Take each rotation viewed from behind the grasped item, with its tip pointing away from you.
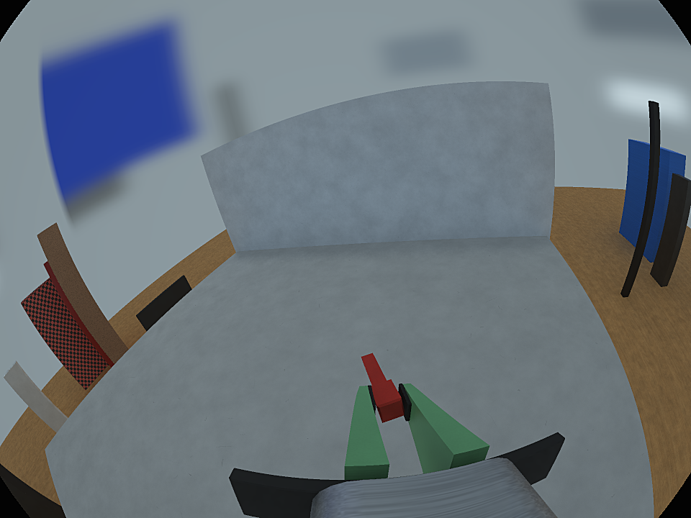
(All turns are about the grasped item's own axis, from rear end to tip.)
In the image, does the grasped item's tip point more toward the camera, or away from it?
away
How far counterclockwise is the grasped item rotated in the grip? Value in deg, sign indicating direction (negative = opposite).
16
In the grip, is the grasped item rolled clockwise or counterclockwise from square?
counterclockwise
